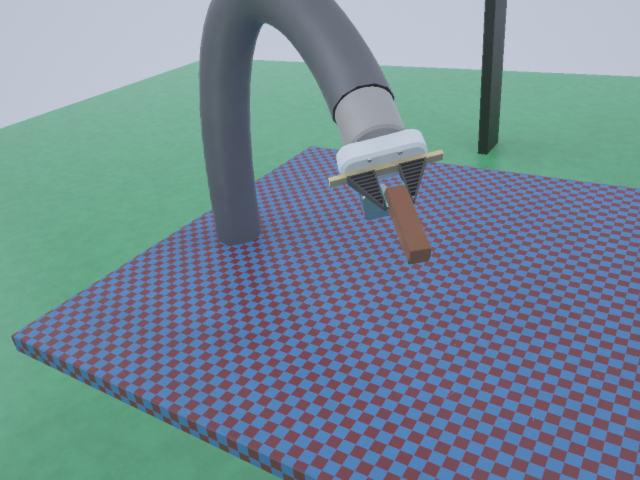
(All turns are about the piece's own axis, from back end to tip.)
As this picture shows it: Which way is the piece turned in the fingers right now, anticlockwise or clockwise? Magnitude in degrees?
7° clockwise
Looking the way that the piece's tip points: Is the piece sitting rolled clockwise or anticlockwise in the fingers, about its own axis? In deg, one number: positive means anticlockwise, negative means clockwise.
+7
